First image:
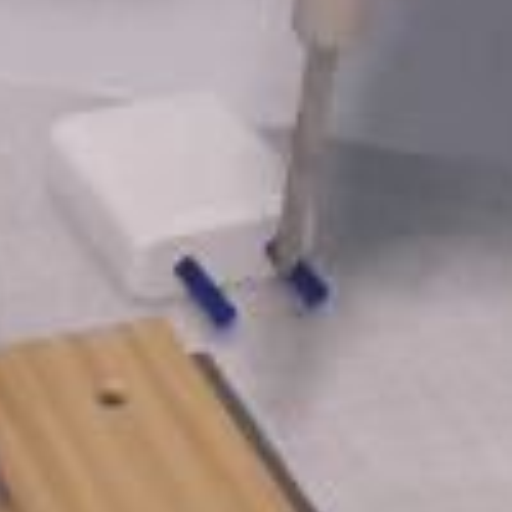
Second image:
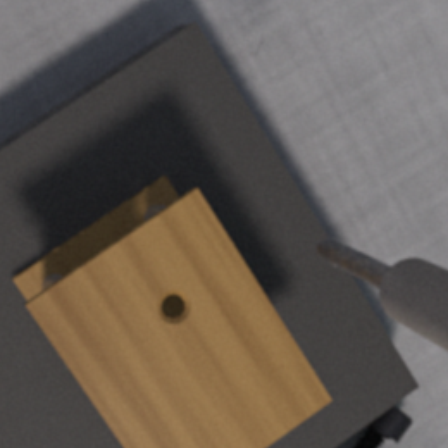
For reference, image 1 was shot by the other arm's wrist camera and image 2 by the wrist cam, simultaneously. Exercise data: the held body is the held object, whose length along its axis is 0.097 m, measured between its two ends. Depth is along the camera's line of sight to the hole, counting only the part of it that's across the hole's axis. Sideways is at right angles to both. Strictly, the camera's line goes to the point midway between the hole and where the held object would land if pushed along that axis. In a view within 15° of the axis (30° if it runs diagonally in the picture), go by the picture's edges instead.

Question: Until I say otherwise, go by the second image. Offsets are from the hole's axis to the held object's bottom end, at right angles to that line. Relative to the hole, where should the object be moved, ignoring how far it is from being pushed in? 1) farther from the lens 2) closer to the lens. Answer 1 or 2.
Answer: 2

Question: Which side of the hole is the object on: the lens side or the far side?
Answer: the far side

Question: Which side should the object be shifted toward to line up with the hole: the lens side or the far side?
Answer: the lens side

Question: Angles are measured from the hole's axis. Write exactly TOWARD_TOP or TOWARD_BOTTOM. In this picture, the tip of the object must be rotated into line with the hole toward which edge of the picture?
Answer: TOWARD_BOTTOM

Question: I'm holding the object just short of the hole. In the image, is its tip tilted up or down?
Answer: Up

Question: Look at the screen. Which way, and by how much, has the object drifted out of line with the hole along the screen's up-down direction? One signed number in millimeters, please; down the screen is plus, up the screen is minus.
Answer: -20 mm
